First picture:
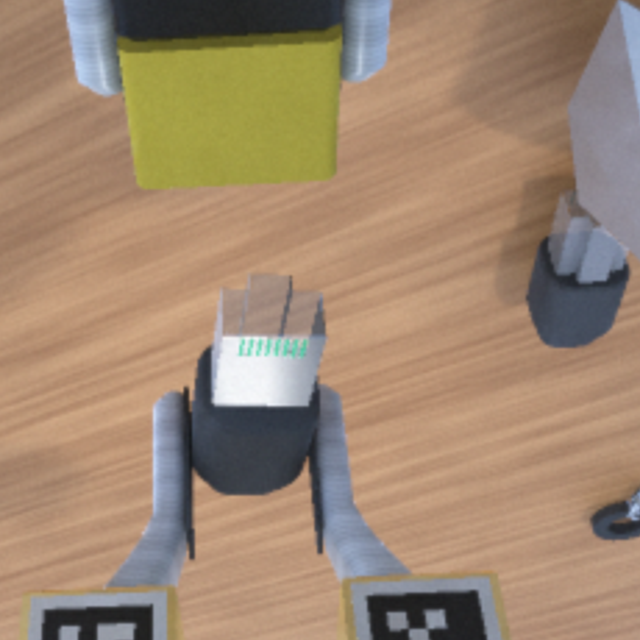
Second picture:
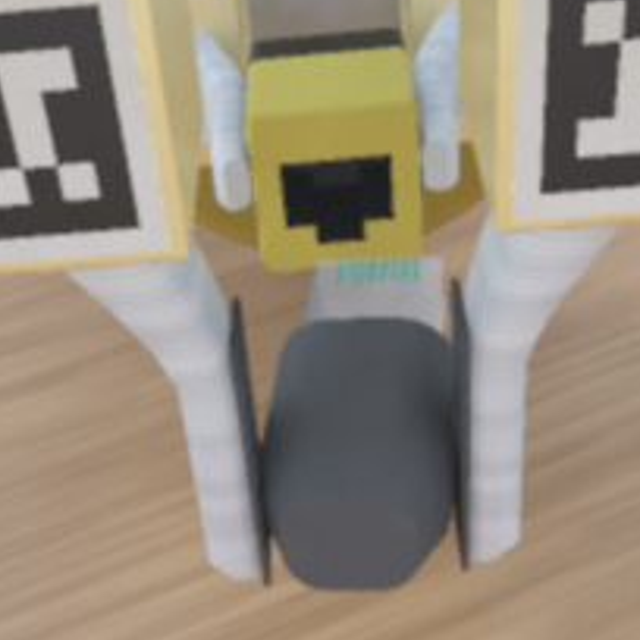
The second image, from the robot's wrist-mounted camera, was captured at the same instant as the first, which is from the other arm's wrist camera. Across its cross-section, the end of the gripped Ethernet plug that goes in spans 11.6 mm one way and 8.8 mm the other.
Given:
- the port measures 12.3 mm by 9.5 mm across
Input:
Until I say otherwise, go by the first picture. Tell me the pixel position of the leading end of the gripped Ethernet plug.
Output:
(273, 311)

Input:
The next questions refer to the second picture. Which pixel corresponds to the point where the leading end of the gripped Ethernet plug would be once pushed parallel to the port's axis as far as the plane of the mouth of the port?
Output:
(367, 169)

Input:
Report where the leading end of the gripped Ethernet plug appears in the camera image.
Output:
(381, 289)

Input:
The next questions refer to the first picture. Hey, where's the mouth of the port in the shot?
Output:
(233, 123)

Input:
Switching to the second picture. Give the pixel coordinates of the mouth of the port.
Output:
(337, 192)

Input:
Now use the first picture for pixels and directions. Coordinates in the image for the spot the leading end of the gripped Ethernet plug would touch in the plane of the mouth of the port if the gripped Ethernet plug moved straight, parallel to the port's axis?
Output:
(270, 136)

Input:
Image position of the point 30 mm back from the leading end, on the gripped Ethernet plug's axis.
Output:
(246, 443)

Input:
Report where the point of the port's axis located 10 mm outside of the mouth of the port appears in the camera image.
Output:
(237, 196)

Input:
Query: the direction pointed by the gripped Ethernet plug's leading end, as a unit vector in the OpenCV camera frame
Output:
[0.07, -0.63, -0.78]

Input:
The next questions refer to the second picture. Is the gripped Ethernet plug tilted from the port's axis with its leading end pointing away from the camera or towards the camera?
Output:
Towards

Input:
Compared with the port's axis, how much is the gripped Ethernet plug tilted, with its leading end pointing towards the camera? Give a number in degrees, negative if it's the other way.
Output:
+3

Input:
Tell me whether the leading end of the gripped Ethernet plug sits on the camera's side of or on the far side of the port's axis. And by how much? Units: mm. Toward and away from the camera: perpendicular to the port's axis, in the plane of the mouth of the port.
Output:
Camera's side, 2.1 mm

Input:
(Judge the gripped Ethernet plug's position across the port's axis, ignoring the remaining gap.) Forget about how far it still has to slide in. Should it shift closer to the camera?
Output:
No

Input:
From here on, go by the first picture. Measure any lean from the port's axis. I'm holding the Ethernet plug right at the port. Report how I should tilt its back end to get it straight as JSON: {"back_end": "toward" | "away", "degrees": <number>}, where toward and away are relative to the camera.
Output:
{"back_end": "toward", "degrees": 3}

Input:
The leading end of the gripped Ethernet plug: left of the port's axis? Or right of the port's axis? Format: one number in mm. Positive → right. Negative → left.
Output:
+3.5

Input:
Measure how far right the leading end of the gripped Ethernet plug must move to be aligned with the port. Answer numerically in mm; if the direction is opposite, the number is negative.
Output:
-3.5
